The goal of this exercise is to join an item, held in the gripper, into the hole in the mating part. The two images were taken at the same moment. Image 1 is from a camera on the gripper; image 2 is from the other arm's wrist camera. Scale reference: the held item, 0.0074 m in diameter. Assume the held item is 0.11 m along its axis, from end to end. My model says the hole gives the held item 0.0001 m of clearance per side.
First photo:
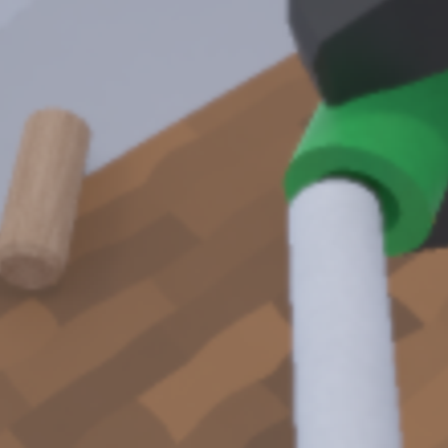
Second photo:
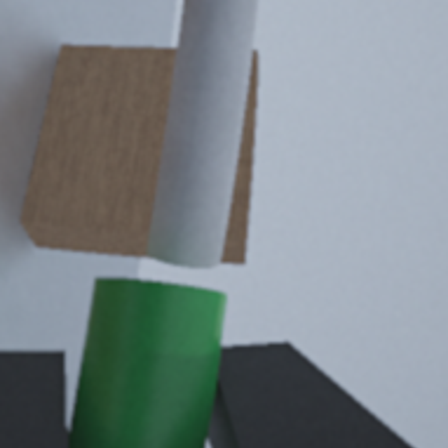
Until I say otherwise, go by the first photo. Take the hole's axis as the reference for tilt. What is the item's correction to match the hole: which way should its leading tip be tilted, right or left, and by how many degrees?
Right, 20 degrees
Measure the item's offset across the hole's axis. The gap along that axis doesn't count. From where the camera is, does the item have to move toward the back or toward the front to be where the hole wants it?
back
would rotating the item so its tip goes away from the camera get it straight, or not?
no
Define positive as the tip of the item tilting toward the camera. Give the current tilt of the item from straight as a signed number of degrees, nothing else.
-8
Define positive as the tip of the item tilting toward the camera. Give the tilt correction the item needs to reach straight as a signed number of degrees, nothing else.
8
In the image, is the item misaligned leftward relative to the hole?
Yes
